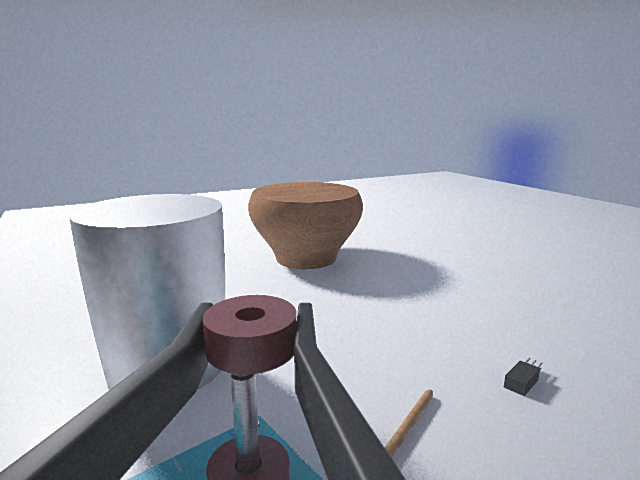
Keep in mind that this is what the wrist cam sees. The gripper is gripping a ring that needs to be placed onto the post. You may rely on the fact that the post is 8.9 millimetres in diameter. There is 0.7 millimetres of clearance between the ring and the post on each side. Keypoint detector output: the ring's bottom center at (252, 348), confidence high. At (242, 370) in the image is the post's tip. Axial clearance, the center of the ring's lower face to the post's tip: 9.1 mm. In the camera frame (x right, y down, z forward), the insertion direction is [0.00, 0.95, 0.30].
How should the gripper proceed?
Move the ring 3.7 mm to the left and 1.0 mm further from the camera. Then push it straight on.

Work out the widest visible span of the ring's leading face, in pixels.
92

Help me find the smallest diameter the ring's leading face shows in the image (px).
47

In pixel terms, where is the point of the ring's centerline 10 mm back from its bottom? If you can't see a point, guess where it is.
(250, 323)

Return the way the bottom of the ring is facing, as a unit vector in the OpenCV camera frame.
[0.00, 0.95, 0.30]

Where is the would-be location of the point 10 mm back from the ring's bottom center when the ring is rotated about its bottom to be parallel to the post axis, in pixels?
(250, 323)

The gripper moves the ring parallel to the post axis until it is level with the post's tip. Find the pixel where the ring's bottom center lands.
(253, 371)

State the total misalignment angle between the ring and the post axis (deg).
0
